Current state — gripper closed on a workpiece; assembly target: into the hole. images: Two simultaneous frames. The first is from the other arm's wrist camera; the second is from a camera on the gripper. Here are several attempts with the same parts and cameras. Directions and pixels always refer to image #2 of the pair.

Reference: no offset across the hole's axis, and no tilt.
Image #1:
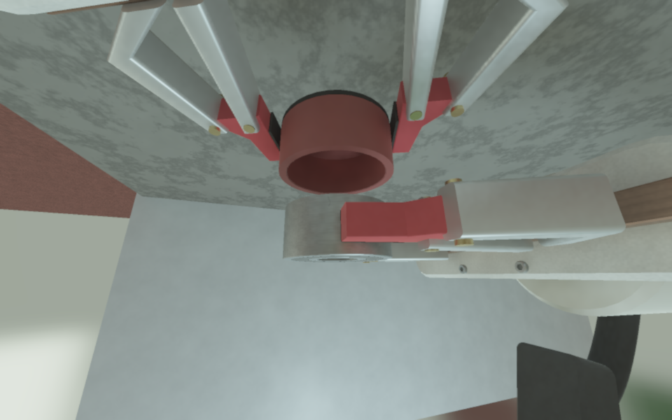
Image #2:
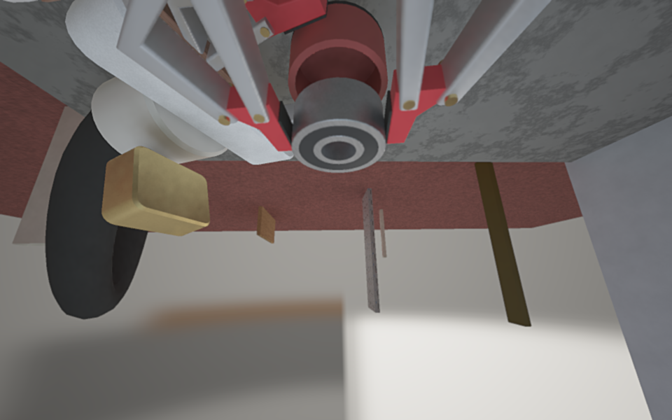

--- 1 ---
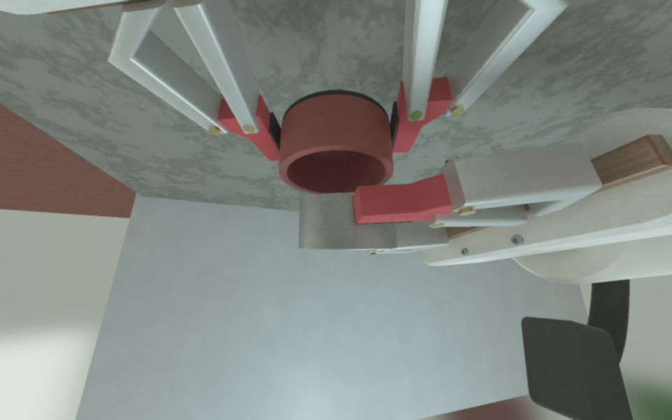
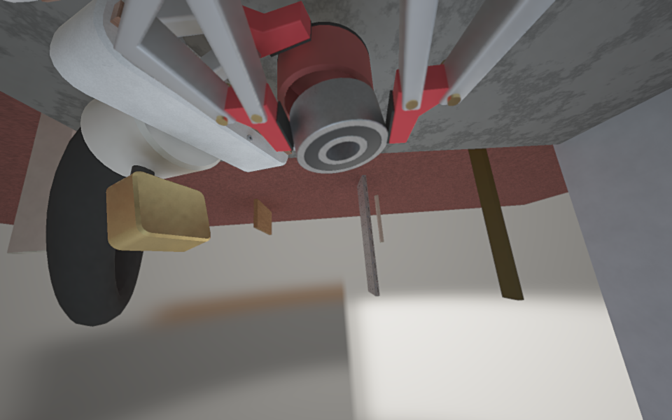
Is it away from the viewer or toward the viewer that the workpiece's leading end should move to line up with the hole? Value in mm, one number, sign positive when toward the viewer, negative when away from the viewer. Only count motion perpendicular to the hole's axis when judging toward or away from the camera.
-6.4

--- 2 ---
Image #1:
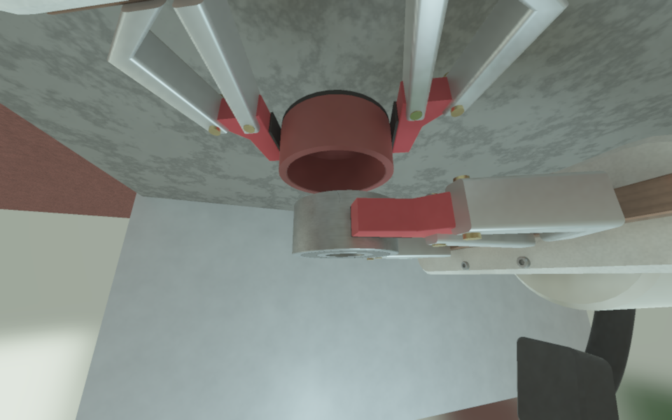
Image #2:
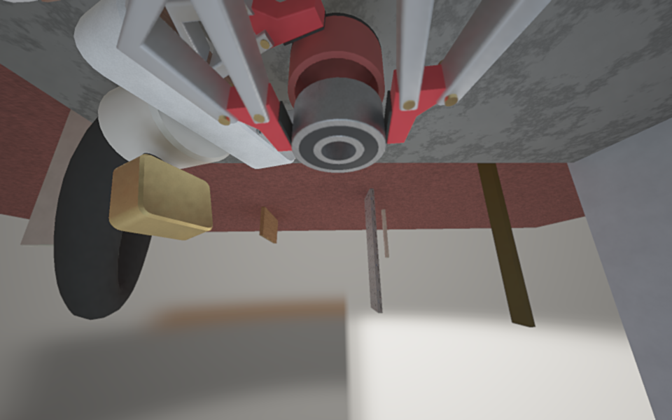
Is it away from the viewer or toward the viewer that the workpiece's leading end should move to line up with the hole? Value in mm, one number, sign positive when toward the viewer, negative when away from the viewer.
-3.8

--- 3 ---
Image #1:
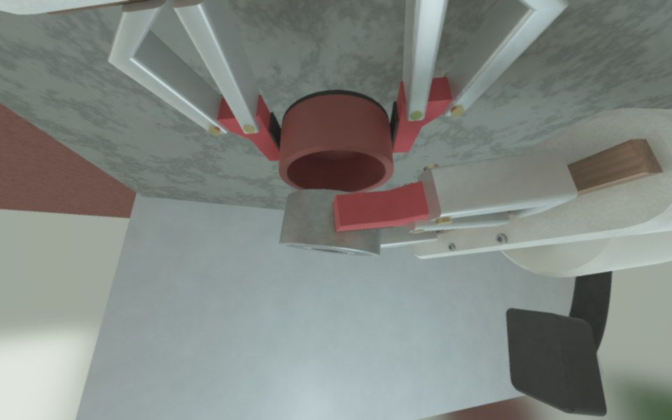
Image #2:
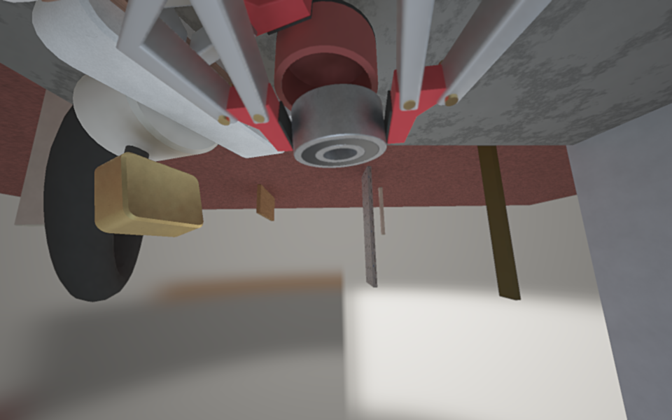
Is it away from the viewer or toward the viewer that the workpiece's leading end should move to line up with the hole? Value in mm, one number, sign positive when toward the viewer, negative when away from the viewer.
-0.7

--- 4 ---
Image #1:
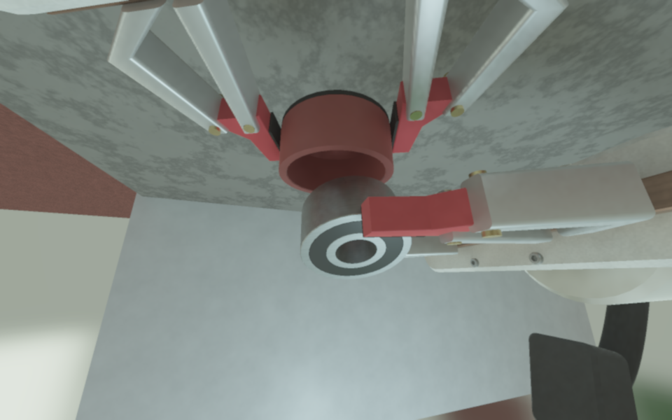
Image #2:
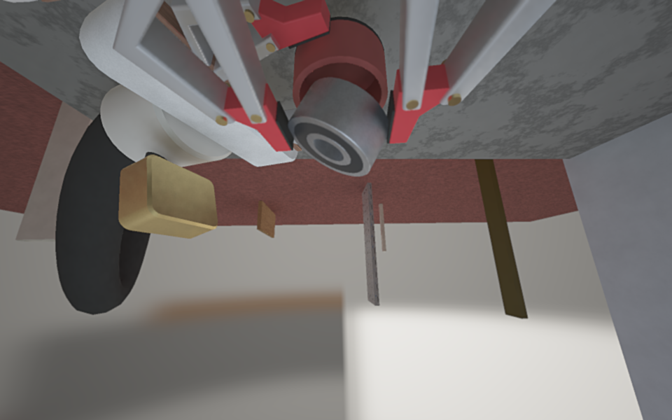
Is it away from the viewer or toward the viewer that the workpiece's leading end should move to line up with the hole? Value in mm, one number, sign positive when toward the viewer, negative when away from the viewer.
-7.4
